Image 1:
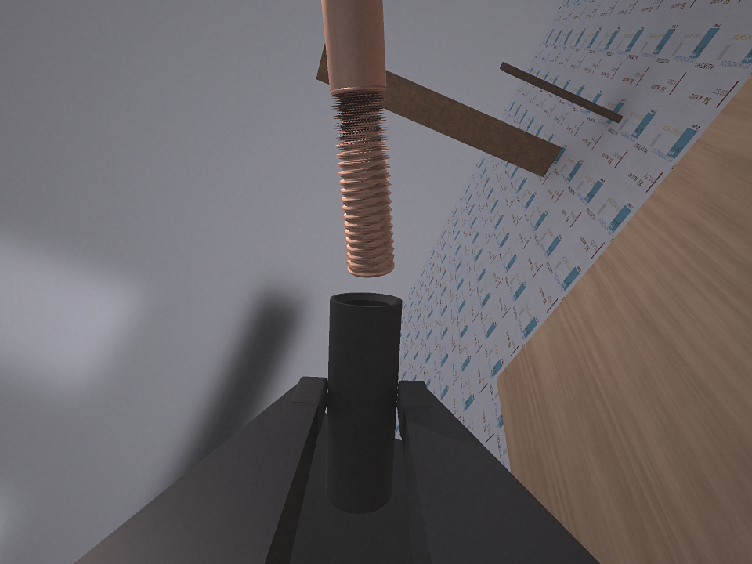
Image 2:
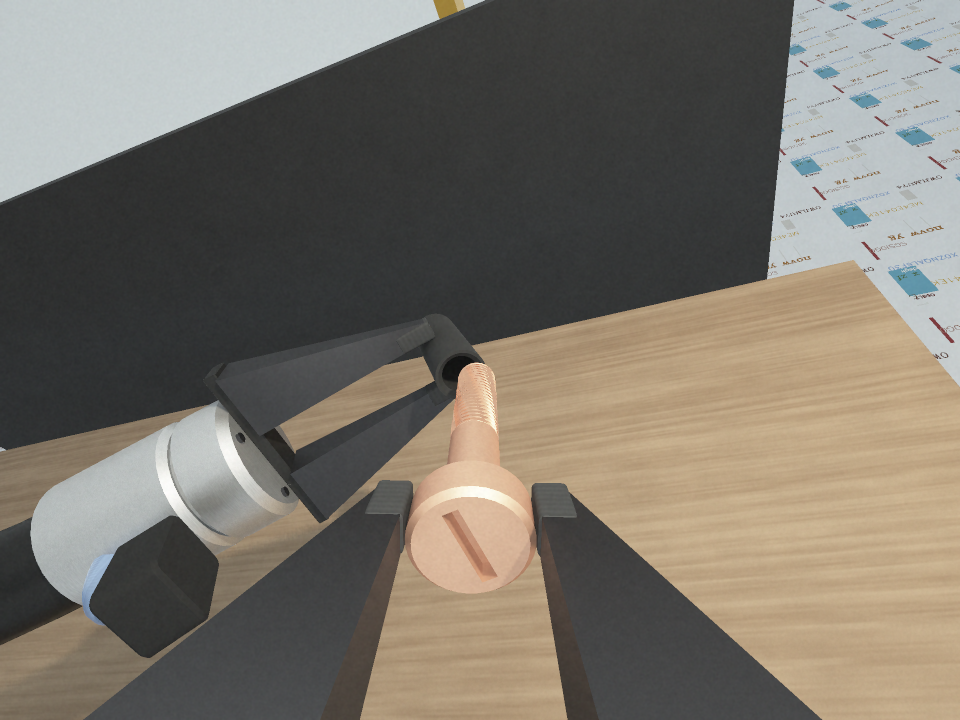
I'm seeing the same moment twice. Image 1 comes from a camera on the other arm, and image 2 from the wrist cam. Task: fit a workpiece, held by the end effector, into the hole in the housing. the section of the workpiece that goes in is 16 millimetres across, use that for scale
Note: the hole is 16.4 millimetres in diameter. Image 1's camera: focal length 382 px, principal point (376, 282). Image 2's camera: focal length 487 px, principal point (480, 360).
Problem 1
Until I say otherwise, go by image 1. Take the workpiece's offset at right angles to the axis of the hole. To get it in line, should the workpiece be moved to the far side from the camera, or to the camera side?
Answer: To the camera side, 5 mm.

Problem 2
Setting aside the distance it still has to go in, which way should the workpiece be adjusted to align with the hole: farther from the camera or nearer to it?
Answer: Nearer

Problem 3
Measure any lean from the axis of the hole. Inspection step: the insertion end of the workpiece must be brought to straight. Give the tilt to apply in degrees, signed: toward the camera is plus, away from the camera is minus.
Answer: 14°

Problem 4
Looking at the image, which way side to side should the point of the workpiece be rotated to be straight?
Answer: Left

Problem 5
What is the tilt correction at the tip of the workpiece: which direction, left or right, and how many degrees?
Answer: Left, 6°

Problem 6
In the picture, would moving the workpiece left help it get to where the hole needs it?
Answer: Yes
